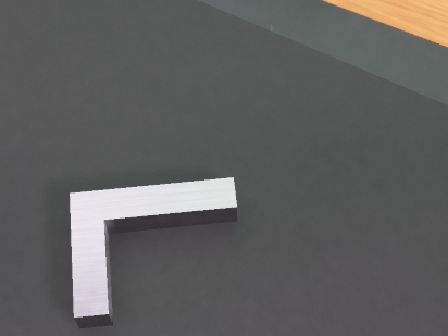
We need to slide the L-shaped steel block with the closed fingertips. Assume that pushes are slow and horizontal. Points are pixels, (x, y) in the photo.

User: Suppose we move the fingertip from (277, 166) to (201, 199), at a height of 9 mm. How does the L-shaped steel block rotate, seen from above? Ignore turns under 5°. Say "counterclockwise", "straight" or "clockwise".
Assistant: straight
